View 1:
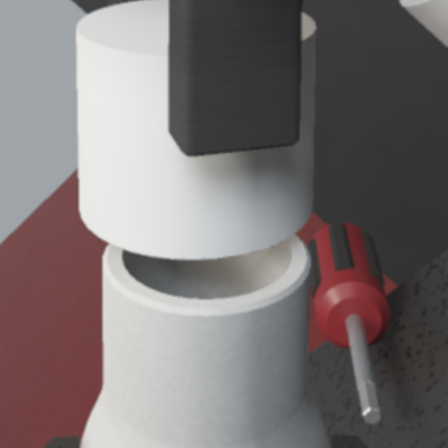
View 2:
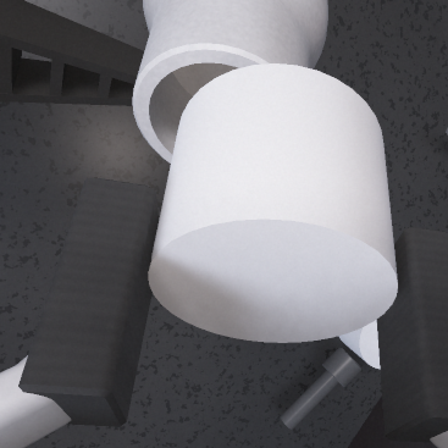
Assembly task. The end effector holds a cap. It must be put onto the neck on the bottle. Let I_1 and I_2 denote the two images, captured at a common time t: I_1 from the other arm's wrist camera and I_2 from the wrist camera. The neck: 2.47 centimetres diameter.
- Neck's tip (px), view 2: [222, 127]
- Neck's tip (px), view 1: [207, 252]
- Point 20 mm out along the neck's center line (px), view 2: [206, 241]
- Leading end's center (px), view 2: [282, 155]
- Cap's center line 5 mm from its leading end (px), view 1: [196, 164]
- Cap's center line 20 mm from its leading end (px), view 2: [276, 270]
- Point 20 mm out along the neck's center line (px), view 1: [208, 90]
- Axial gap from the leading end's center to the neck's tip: 2.1 mm
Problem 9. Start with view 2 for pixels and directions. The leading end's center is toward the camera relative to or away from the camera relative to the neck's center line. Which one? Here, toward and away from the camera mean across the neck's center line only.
Away
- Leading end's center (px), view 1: [196, 201]
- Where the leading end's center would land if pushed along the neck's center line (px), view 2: [282, 145]
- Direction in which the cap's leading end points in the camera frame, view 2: [0.00, -0.87, 0.49]
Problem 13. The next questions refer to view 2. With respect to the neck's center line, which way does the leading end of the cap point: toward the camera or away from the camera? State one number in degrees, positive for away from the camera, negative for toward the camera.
0
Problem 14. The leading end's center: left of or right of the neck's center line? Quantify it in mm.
Right, 8.9 mm
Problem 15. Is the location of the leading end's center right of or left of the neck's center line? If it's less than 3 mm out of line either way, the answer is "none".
Right
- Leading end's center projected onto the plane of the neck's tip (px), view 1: [196, 217]
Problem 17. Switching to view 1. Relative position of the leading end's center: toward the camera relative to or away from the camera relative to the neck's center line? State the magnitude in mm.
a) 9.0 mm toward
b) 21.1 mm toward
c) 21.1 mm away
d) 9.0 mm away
d
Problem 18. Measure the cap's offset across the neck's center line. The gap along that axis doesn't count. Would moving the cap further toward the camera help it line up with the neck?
Yes
